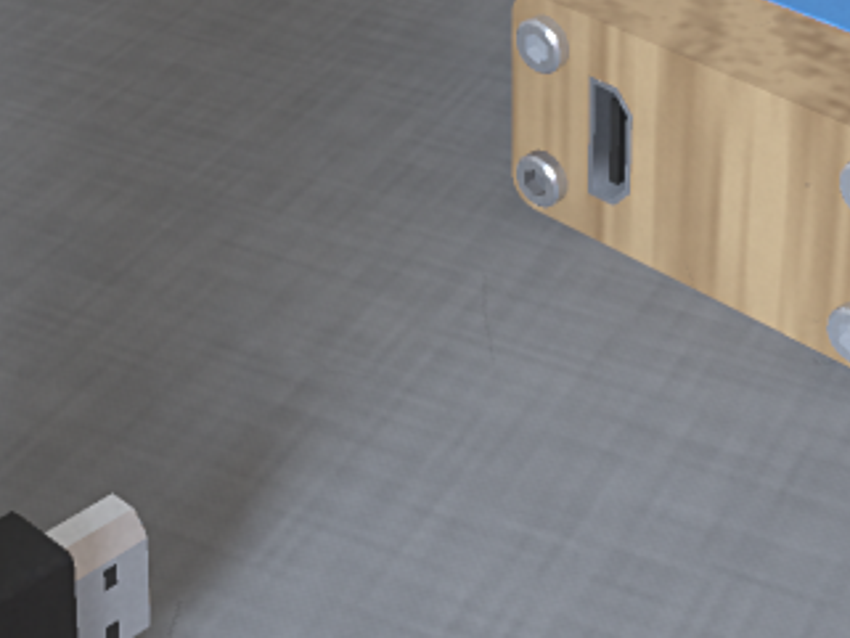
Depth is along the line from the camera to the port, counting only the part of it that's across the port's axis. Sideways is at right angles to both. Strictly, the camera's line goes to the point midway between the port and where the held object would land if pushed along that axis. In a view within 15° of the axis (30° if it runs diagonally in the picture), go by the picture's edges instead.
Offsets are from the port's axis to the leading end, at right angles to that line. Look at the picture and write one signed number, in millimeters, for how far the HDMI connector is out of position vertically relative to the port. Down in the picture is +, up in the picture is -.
+10.1 mm

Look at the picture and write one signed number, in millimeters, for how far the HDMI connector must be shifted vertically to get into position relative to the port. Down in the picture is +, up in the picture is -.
-10.1 mm

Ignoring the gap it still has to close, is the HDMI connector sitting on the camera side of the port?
Yes

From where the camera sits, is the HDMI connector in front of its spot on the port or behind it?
in front

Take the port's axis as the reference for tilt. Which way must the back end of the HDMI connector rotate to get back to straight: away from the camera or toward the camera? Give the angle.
Away from the camera, 4°
